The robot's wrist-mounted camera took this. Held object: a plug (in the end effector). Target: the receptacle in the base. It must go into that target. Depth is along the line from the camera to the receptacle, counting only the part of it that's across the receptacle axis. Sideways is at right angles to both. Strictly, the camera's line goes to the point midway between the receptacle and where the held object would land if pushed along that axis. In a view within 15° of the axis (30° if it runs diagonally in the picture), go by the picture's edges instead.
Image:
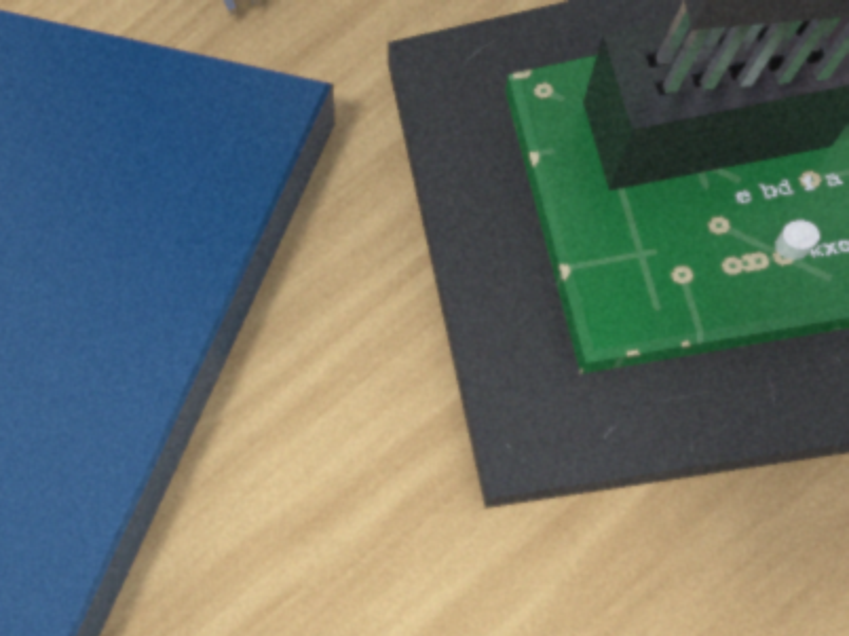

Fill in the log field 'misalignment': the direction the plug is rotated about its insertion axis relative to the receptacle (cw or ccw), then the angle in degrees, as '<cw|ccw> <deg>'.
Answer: cw 4
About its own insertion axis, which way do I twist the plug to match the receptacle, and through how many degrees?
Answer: Counterclockwise, through 4 degrees.
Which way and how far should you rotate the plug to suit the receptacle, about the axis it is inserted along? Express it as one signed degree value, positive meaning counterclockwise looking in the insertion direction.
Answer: +4°
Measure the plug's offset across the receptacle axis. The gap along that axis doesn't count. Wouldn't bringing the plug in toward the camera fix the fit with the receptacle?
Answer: No
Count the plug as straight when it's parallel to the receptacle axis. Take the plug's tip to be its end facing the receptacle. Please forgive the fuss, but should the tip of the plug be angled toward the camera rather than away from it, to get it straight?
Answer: No
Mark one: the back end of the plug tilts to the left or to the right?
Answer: right
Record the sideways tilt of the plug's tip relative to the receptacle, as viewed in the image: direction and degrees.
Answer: Left, 5°
